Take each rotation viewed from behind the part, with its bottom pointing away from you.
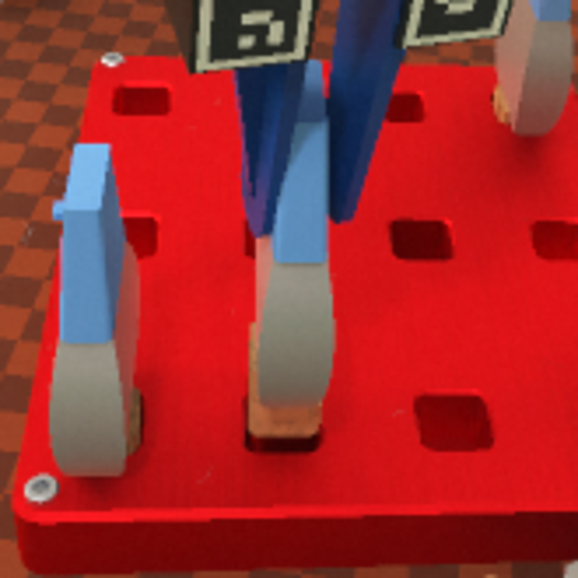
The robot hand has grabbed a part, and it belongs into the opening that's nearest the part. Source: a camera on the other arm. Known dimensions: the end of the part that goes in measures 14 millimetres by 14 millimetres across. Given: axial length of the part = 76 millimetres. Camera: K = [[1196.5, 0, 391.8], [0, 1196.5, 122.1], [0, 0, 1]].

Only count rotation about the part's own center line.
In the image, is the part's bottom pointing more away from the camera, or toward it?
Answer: Away
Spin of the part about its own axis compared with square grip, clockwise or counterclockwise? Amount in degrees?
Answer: 15° clockwise
